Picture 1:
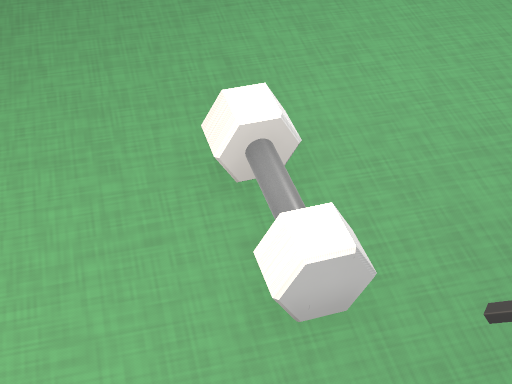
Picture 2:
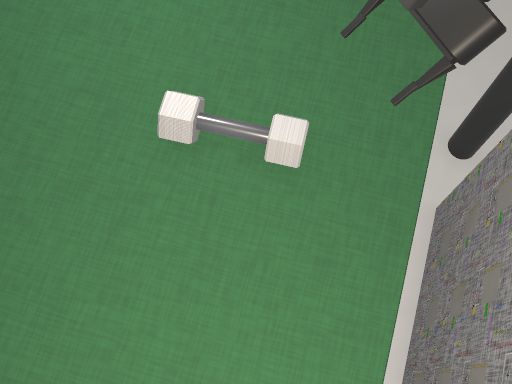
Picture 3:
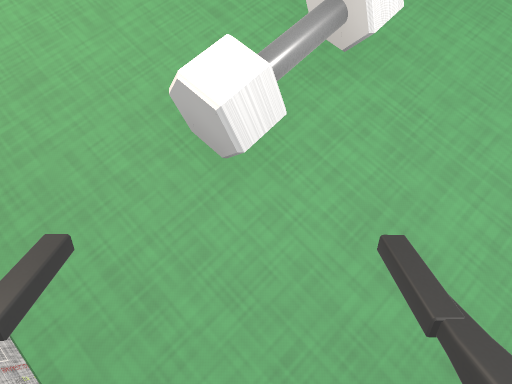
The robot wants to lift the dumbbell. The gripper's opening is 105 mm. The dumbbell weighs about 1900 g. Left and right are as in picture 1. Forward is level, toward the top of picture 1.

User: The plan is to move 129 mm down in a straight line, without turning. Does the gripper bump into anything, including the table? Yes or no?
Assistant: Yes
